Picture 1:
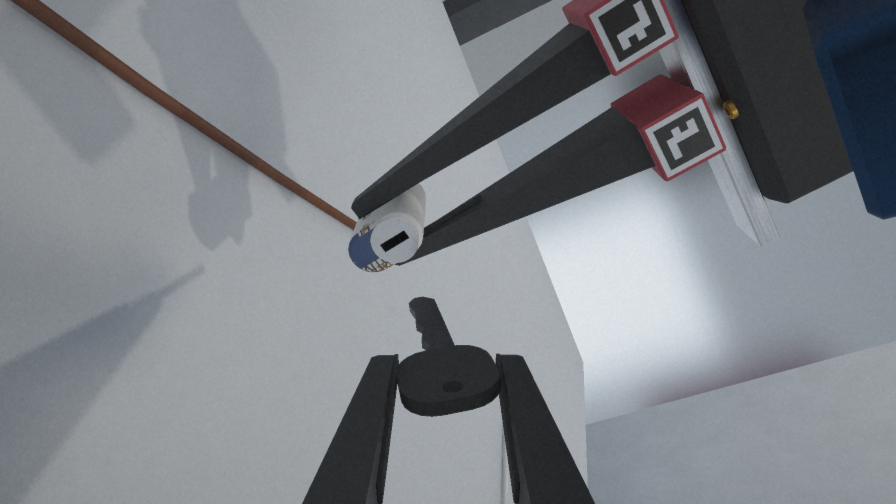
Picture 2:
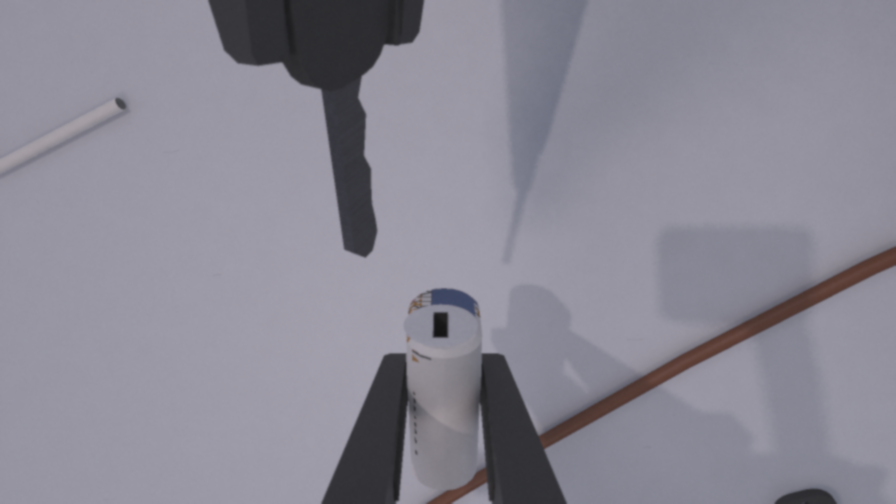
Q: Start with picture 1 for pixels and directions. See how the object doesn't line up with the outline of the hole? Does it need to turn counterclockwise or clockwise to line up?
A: counterclockwise

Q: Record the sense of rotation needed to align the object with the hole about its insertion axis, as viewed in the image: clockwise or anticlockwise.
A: anticlockwise

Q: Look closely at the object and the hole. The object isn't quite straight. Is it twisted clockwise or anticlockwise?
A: clockwise

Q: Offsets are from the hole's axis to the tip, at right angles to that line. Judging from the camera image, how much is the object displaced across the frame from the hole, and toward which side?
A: 8.9 mm toward the right

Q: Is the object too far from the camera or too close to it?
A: Too far from the camera, by 9.8 mm.

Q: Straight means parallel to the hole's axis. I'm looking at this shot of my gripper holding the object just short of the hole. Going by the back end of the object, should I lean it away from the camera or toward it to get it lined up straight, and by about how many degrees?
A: Away from the camera, 9°

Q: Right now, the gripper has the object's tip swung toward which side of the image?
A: Left

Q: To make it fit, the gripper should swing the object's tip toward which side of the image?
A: Right

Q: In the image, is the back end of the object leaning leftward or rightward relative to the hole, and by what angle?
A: Rightward, 9°

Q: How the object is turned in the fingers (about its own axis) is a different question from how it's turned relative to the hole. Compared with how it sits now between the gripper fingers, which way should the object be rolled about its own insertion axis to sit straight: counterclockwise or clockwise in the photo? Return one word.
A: clockwise
